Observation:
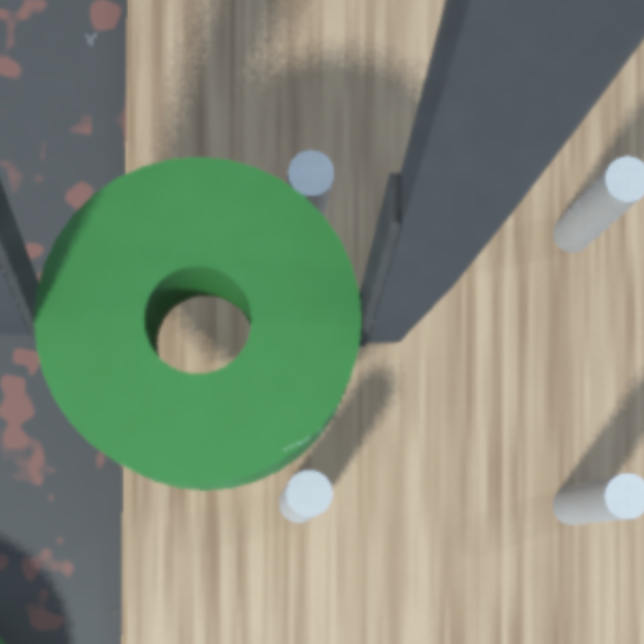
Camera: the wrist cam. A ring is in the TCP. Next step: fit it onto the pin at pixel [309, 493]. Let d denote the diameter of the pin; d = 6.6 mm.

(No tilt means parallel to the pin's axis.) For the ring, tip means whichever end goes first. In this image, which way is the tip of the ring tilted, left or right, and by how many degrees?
Right, 2 degrees
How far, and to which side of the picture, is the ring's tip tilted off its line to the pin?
2° to the right
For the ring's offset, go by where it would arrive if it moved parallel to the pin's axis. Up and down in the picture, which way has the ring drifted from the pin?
Up
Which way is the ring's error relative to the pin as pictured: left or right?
Left
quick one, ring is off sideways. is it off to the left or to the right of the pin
to the left
